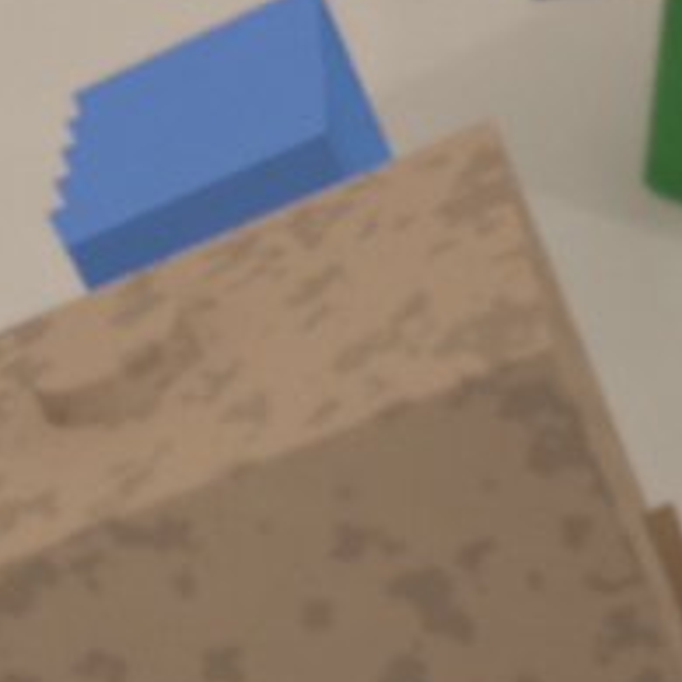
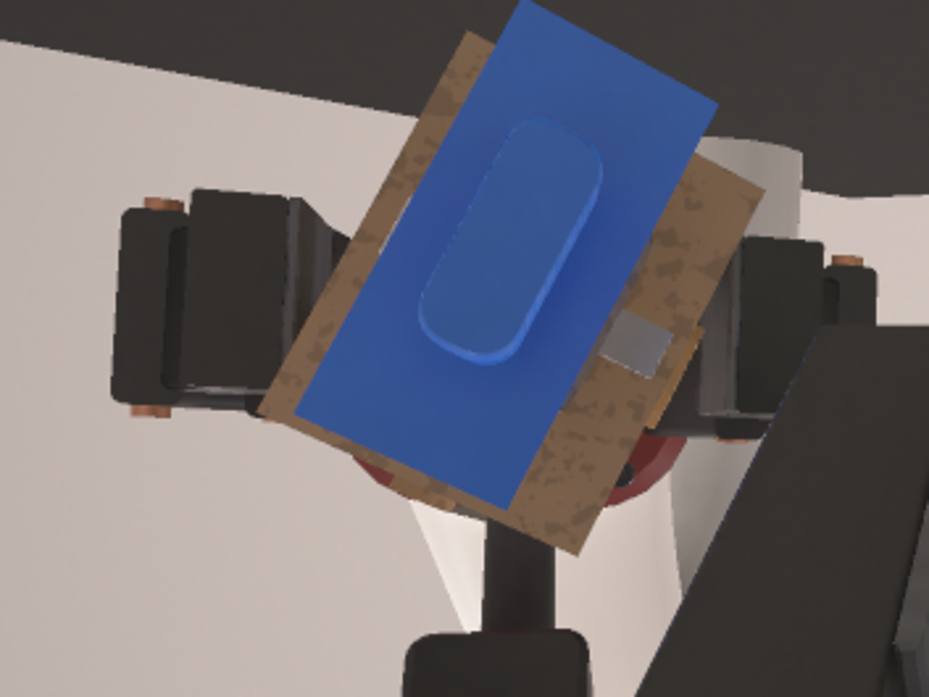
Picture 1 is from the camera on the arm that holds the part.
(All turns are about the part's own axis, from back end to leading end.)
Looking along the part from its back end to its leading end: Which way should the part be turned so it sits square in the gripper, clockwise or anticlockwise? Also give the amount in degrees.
clockwise, 23.6°

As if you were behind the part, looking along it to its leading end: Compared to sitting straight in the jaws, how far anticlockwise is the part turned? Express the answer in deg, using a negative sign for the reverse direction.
23.6
